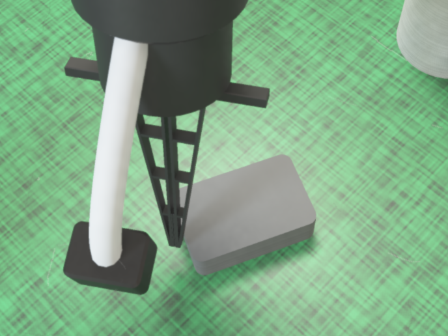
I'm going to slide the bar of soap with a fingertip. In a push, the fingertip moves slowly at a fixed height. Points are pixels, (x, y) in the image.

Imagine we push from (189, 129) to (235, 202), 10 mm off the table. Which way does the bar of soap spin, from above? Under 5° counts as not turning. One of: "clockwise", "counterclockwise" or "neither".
neither
